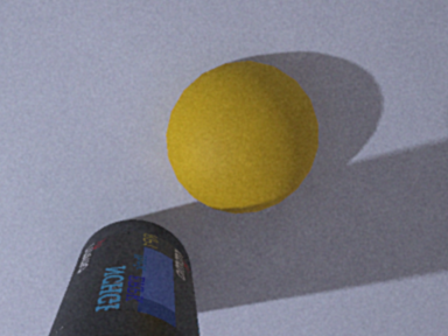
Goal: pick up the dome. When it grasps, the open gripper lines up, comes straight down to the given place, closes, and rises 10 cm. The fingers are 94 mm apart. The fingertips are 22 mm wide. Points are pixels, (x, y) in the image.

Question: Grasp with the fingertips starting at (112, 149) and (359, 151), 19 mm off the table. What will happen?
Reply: It slips out of the fingers as they lift.
